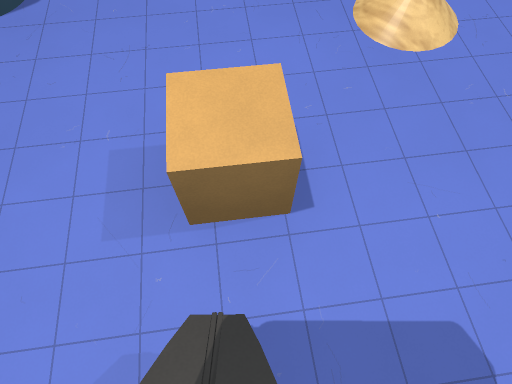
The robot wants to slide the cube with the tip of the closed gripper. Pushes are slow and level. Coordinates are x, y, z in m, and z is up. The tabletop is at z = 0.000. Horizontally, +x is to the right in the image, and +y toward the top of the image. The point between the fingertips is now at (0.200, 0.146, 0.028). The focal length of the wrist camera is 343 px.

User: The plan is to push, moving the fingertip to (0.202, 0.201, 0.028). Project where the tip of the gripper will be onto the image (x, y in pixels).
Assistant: (231, 164)

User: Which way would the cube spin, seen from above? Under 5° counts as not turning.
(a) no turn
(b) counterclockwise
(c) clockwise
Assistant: a
